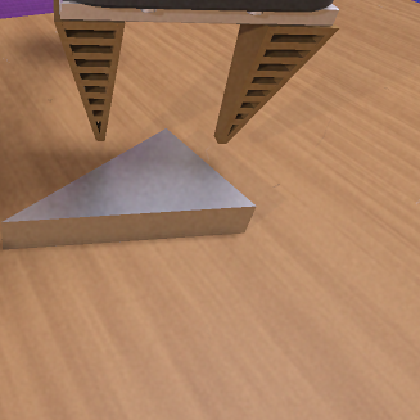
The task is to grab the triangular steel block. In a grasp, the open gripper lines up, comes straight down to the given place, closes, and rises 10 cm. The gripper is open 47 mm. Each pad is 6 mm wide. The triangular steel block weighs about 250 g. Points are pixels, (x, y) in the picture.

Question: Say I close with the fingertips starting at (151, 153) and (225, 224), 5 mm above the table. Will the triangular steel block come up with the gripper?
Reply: No.
